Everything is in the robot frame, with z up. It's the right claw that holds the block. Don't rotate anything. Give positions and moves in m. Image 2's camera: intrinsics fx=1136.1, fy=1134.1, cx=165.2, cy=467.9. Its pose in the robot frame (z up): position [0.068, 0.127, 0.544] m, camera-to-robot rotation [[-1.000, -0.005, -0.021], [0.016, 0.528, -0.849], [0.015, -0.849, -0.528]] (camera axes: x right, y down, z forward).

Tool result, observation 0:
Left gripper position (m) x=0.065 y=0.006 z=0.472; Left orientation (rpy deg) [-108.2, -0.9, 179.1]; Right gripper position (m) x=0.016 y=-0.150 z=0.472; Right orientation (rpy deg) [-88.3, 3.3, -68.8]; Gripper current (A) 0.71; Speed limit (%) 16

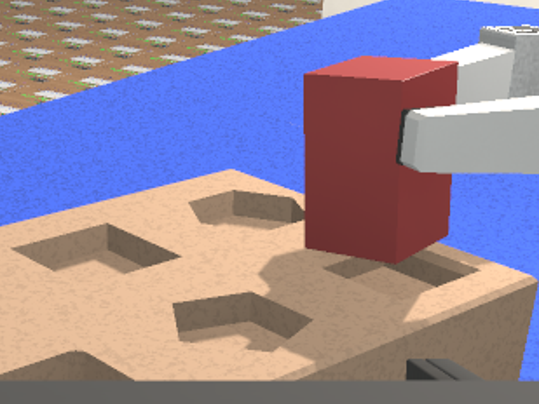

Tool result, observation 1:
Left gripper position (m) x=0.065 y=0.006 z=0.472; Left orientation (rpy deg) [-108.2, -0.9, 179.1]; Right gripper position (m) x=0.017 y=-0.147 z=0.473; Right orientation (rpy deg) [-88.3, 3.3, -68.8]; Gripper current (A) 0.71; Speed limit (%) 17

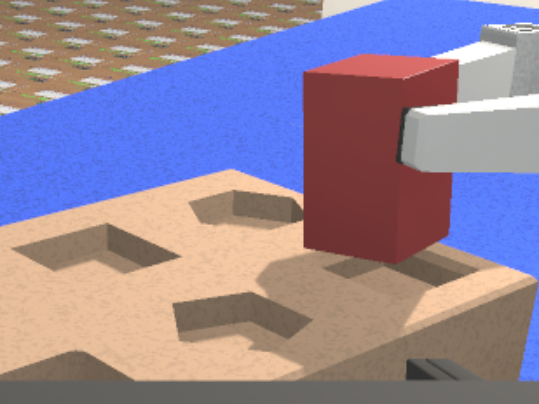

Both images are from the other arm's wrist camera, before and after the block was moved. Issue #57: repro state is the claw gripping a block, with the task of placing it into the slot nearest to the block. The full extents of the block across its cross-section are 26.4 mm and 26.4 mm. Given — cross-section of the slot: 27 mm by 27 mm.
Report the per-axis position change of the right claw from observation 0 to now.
x=0.001 y=0.003 z=0.001

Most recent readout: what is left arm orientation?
[-108.2, -0.9, 179.1]

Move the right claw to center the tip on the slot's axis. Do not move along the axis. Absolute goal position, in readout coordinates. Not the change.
x=0.013 y=-0.142 z=0.473
